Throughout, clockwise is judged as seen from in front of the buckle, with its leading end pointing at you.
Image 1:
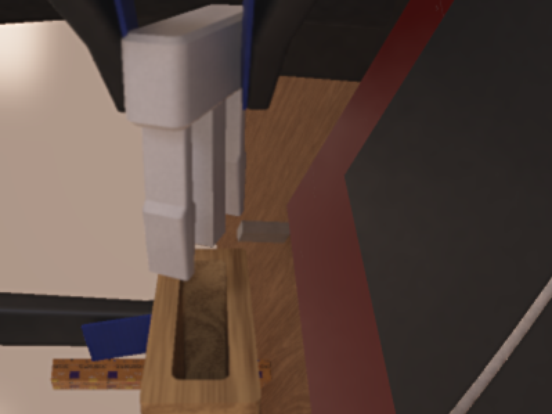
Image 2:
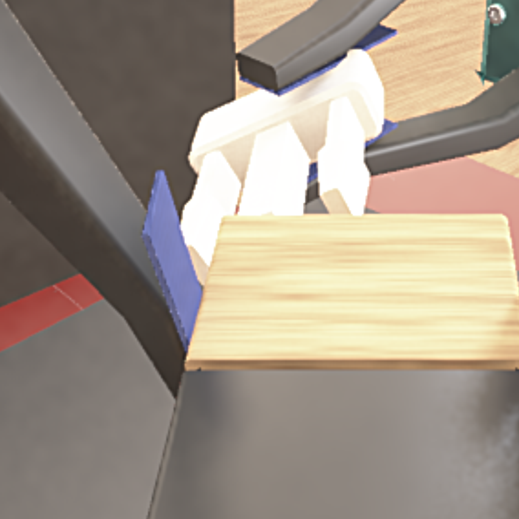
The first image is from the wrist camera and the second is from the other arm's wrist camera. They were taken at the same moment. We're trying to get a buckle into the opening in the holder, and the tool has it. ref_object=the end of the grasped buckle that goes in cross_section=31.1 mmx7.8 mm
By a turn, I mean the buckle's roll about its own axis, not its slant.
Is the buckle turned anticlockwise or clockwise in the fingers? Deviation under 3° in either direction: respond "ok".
Anticlockwise
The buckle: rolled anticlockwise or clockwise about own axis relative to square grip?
Anticlockwise
